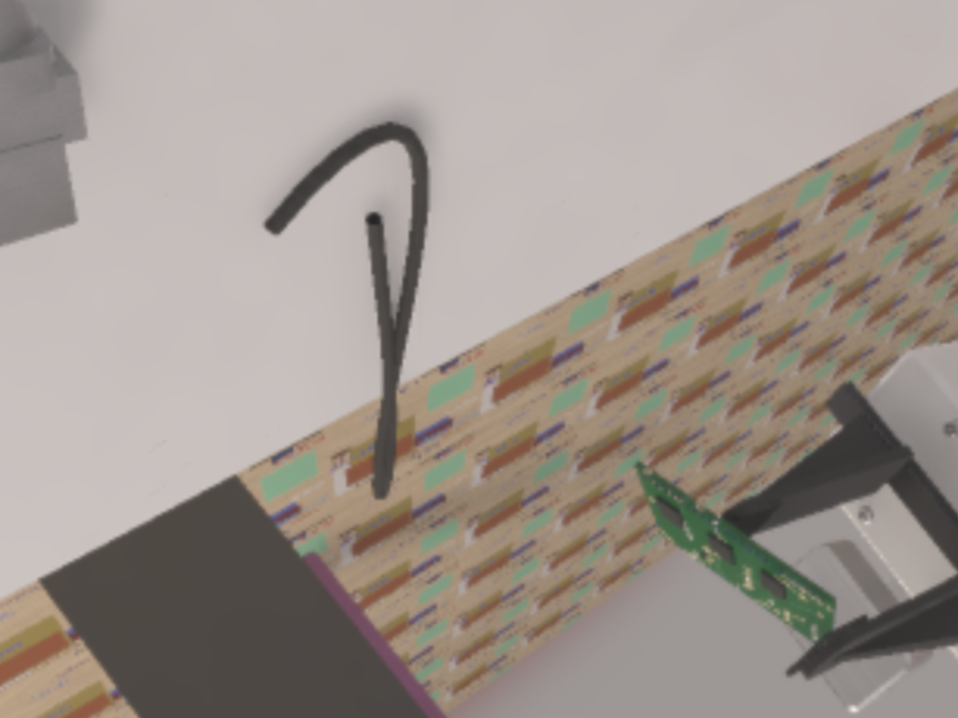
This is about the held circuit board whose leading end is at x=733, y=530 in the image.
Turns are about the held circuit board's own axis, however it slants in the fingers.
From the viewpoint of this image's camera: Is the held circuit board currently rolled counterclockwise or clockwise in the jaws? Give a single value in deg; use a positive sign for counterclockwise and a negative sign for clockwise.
+18
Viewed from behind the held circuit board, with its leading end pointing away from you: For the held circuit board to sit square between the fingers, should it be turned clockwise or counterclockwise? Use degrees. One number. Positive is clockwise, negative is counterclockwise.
-18
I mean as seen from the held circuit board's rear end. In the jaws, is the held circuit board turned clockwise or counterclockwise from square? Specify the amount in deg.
Clockwise, 18 deg
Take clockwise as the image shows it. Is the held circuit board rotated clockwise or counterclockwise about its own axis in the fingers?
Counterclockwise
